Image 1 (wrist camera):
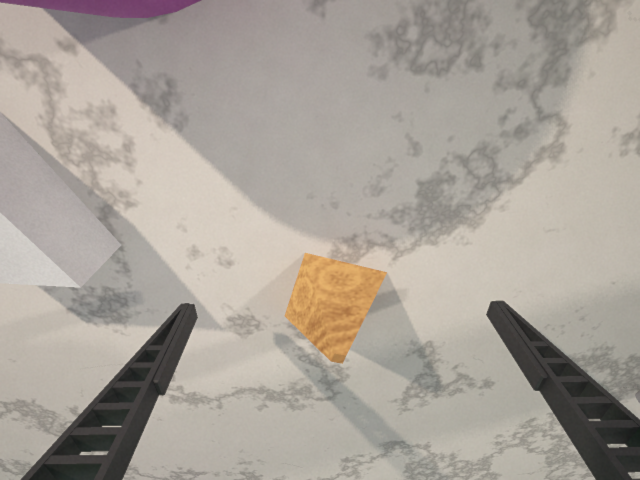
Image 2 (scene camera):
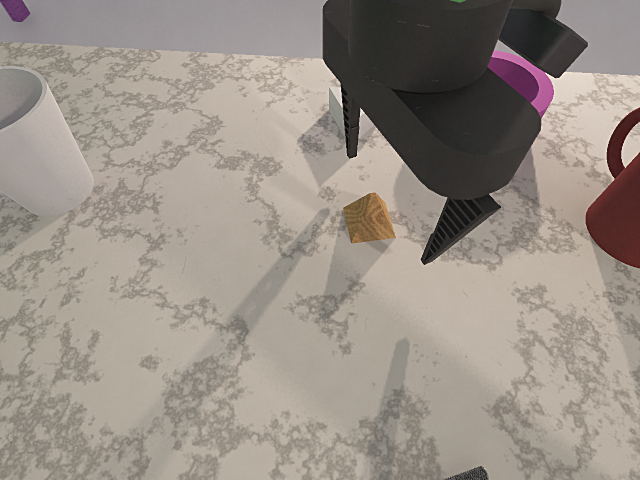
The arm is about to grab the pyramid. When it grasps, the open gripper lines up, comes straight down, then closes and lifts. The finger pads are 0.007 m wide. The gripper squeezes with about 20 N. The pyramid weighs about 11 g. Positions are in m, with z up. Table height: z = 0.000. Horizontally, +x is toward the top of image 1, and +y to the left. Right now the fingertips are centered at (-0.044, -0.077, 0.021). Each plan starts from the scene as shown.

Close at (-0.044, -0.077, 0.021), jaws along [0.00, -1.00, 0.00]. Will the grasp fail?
Yes

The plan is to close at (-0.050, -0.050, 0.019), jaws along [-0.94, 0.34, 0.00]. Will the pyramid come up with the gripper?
No

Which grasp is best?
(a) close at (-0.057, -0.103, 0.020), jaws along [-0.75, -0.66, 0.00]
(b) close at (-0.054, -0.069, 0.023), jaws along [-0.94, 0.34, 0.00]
(b)

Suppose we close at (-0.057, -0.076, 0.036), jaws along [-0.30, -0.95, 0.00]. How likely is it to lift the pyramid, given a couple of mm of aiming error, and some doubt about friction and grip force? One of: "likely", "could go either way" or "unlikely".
could go either way

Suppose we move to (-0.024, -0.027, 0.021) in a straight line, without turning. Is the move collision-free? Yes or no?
No
